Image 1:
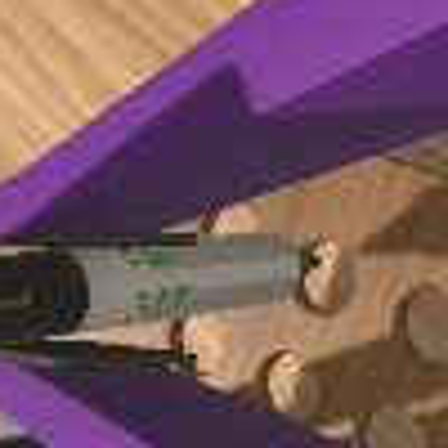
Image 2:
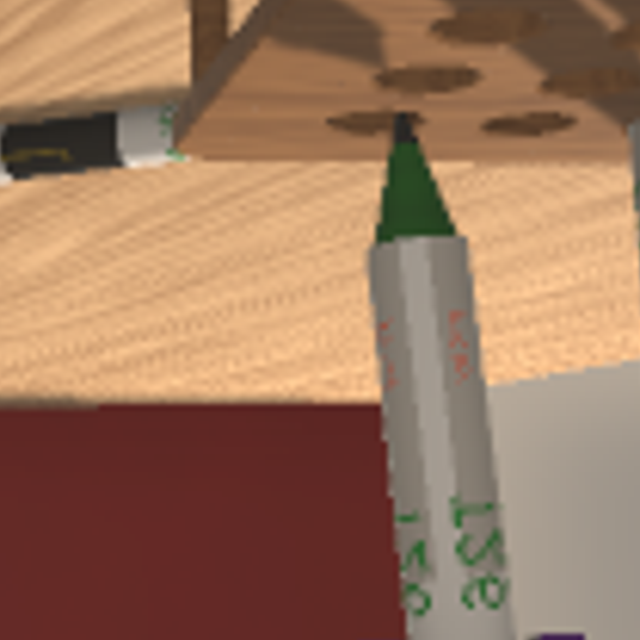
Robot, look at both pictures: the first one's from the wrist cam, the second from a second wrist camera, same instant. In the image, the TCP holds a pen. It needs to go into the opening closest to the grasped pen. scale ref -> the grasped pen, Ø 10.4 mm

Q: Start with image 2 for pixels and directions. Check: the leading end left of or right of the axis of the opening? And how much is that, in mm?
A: left, 2.7 mm

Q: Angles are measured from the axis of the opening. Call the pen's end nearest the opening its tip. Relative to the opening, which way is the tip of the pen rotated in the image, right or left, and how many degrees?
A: Left, 3 degrees

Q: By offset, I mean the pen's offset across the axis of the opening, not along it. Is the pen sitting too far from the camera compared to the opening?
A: No

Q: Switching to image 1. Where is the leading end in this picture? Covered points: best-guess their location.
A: [320, 260]

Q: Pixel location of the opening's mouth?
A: [322, 277]

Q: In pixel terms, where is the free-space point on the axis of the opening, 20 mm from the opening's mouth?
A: [247, 281]

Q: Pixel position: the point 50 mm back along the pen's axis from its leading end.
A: [98, 287]

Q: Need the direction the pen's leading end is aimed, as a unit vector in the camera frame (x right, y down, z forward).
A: [0.71, -0.07, 0.70]

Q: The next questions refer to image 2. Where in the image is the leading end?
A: [401, 113]

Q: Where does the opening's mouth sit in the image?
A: [425, 80]

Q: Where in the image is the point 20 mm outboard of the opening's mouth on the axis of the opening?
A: [438, 273]

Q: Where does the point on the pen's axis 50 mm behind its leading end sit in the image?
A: [460, 617]

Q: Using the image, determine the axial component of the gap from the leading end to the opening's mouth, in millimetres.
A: 3.8 mm

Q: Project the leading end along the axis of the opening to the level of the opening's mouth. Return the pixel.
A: [398, 77]

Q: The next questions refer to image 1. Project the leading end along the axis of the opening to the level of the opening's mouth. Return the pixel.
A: [333, 260]
